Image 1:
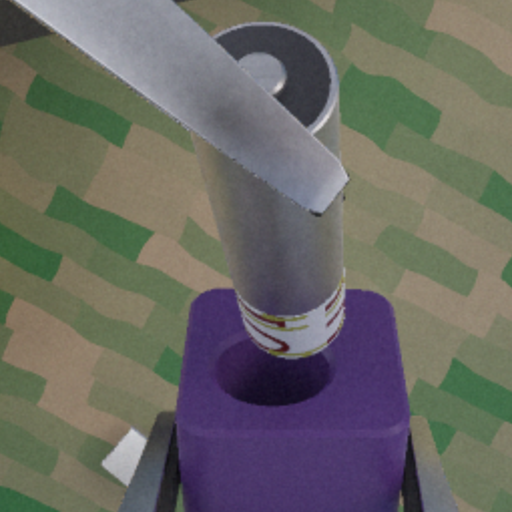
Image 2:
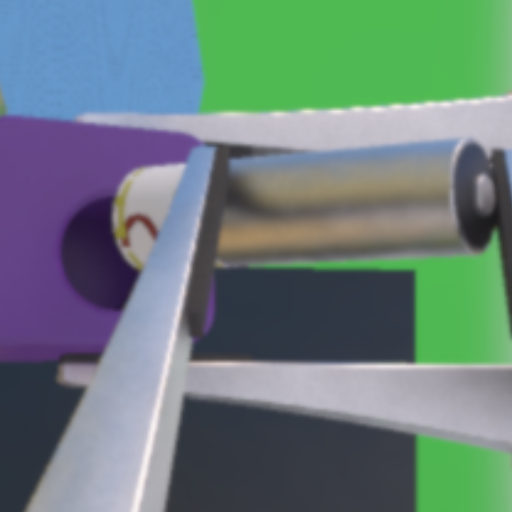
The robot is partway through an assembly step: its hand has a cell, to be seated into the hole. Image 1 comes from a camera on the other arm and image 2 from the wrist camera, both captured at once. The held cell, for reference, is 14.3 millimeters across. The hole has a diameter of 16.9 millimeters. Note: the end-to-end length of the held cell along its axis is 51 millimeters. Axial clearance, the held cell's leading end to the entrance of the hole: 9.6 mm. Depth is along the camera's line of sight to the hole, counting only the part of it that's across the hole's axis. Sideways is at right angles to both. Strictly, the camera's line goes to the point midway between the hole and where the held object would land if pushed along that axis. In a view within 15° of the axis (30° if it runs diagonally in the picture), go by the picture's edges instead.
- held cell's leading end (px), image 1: (293, 311)
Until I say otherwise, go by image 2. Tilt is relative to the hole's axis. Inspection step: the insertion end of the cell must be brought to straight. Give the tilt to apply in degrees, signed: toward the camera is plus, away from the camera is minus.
-25.6°
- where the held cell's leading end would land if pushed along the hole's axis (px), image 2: (122, 231)
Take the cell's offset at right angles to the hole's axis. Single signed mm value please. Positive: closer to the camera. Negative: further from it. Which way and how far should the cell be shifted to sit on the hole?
2
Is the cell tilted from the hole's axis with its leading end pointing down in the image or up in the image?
up
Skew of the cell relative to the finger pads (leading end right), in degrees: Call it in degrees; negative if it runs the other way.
-61.6
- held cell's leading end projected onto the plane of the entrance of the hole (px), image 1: (292, 365)
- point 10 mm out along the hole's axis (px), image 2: (144, 239)
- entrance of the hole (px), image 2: (120, 251)
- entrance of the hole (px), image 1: (272, 364)
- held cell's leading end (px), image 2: (145, 219)
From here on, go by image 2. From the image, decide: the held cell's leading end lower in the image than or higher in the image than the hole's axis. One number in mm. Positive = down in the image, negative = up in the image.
-2
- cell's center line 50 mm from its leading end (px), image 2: (477, 195)
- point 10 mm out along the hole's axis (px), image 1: (272, 307)
